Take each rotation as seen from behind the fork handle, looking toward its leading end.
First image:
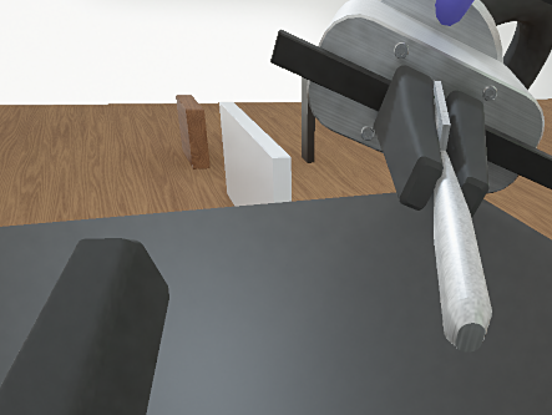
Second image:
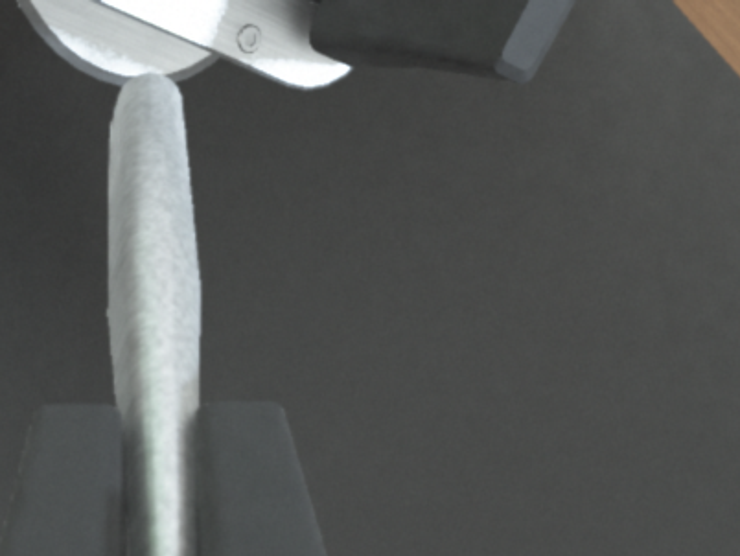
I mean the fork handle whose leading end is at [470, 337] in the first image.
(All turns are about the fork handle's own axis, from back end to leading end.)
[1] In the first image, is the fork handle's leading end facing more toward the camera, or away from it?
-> toward
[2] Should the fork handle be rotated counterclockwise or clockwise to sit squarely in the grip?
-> counterclockwise
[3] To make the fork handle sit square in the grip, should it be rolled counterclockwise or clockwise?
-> counterclockwise
